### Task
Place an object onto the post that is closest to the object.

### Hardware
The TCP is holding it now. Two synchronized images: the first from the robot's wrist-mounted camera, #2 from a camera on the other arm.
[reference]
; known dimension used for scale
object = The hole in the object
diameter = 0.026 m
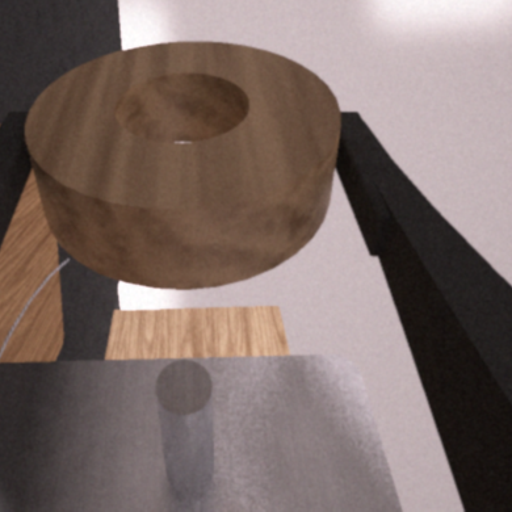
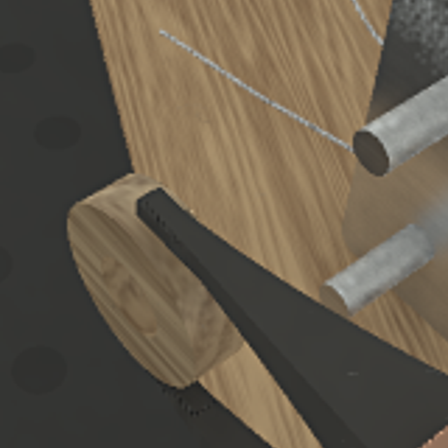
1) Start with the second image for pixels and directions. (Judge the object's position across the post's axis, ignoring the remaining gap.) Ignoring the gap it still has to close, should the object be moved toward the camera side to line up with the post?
No

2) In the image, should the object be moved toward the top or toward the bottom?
Bottom

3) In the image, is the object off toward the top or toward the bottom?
Top
